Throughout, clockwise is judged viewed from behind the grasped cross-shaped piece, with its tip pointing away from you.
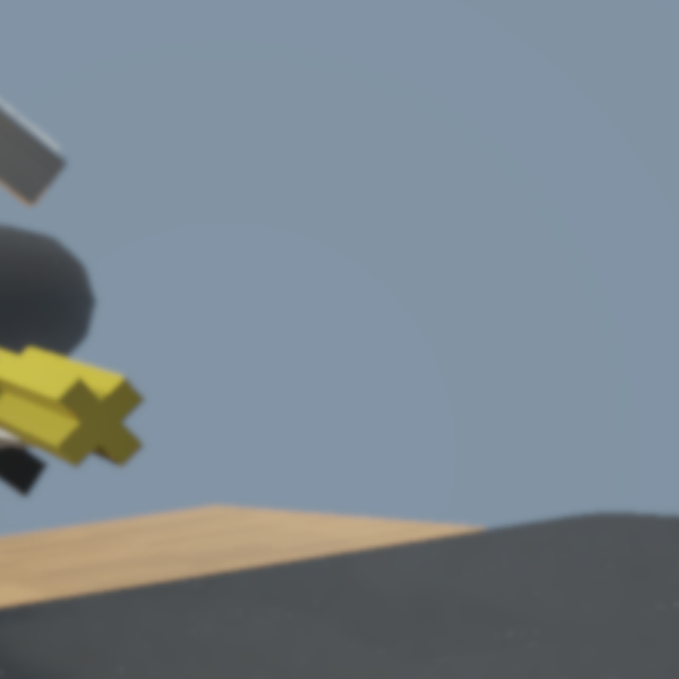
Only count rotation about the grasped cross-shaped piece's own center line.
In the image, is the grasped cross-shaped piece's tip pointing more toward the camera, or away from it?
Toward

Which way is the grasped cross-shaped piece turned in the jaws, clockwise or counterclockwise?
Counterclockwise
